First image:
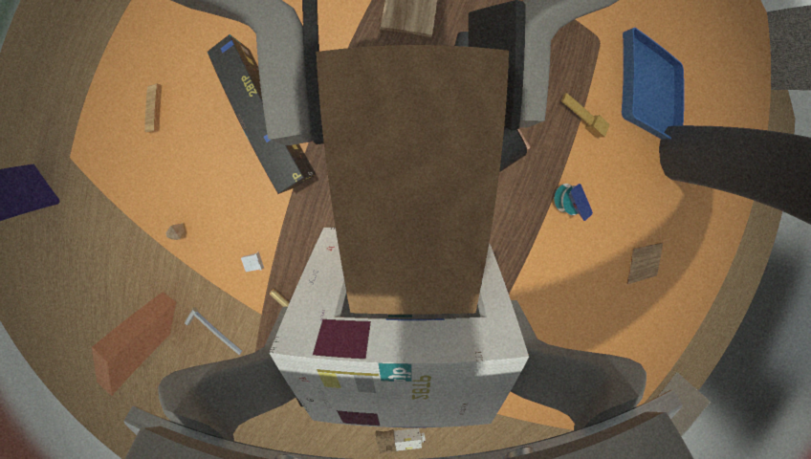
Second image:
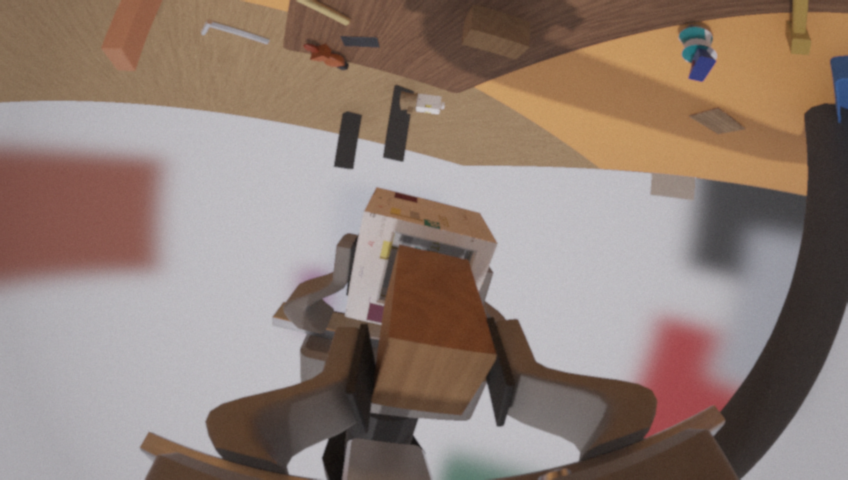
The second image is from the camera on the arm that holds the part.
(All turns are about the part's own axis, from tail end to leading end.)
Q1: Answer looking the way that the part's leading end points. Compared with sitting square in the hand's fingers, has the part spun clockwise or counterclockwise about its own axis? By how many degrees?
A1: Clockwise, 17°
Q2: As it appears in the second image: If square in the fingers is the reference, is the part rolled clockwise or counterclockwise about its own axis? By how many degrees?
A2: Clockwise, 17°
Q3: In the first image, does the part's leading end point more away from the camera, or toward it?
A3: Away
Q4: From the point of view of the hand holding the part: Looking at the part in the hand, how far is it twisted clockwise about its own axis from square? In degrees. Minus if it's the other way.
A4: 17
